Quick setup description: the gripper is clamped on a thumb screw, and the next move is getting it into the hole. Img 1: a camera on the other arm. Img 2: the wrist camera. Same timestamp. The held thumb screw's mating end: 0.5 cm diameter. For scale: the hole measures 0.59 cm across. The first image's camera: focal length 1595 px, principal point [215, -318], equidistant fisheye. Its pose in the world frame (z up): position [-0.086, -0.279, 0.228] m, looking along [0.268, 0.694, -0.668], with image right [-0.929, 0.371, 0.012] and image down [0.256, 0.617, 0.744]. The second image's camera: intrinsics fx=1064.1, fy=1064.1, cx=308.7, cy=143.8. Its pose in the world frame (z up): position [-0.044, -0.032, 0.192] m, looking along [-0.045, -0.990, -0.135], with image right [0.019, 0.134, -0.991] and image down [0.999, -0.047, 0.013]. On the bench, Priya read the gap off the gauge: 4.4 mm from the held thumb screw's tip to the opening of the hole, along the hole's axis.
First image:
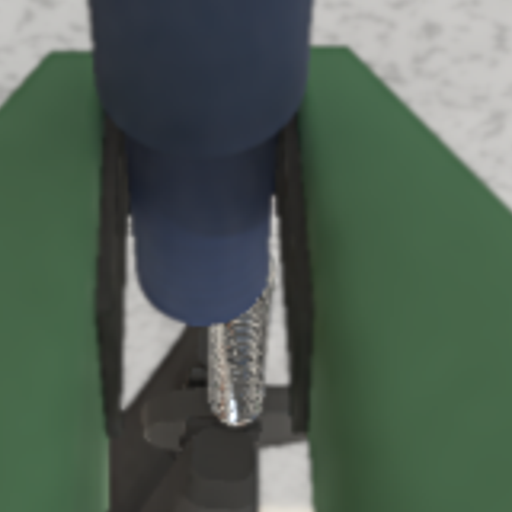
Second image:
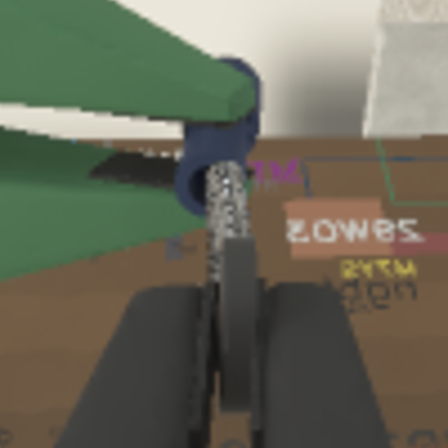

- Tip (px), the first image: [243, 265]
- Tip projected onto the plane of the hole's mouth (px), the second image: [226, 165]
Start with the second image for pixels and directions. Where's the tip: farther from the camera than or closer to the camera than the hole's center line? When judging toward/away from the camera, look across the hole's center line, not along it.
Closer
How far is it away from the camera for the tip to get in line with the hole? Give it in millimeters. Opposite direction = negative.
3.4
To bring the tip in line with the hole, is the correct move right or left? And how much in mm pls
Left, 1.8 mm
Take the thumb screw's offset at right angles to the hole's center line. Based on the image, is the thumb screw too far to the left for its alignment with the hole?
No
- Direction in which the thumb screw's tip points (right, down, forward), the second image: [-0.10, -0.33, 0.94]
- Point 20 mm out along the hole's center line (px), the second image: [197, 248]
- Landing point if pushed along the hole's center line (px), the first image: [245, 238]
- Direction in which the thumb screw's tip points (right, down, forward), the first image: [0.01, -0.69, -0.72]
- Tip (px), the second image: [224, 176]
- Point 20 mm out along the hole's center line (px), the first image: [202, 375]
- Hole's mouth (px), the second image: [209, 186]
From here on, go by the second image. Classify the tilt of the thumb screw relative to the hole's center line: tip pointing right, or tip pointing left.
Left
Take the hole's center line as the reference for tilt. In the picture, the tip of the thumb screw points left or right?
left
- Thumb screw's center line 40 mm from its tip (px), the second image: [235, 326]
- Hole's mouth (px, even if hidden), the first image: [201, 267]
